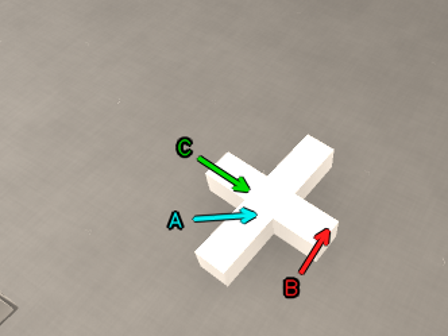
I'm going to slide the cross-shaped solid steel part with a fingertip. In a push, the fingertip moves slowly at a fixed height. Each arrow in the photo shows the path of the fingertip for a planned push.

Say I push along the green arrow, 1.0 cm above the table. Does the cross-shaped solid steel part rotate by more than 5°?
No

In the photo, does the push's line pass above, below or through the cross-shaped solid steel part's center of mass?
Through it

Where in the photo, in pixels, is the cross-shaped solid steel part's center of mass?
[270, 205]

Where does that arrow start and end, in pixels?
From [199, 158] to [246, 189]
